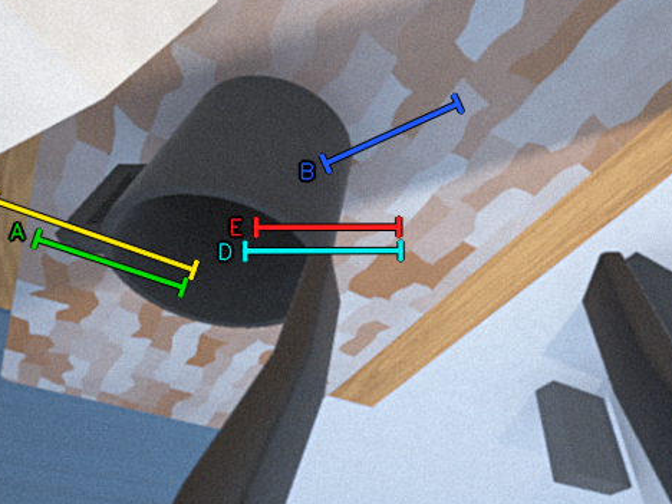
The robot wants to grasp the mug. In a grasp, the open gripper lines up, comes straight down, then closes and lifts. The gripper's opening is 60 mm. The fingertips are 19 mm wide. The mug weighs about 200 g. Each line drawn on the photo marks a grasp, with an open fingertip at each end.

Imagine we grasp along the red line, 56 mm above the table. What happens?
It's held firmly, and lifts cleanly.
